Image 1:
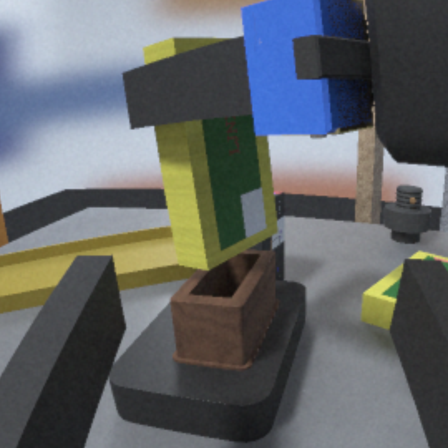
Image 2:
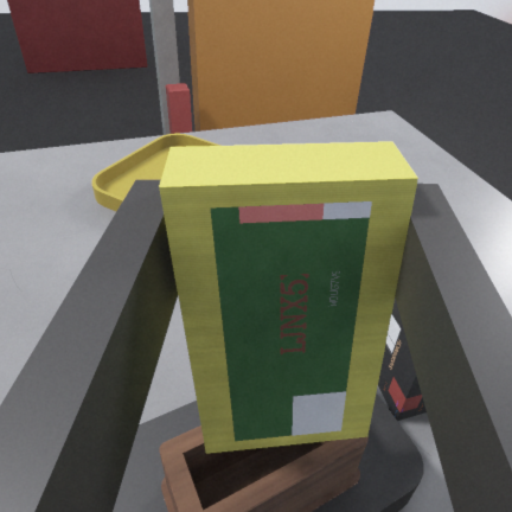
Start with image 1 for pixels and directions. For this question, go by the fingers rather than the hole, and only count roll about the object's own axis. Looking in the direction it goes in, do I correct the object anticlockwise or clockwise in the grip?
clockwise
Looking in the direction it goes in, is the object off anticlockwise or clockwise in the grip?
anticlockwise
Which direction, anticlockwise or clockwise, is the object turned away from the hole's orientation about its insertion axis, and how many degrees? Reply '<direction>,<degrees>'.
clockwise,23
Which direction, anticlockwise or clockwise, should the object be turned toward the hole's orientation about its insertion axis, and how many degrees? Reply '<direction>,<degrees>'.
anticlockwise,23
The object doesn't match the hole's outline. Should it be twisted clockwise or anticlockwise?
anticlockwise
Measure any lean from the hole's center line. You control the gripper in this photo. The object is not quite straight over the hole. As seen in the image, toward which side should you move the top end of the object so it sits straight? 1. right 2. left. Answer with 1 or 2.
1
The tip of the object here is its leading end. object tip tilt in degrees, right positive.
5
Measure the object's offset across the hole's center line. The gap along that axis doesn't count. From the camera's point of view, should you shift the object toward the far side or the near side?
The near side
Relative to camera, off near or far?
Far
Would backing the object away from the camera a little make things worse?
Yes
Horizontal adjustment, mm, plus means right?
-2 mm
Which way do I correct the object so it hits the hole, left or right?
left
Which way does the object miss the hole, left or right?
right
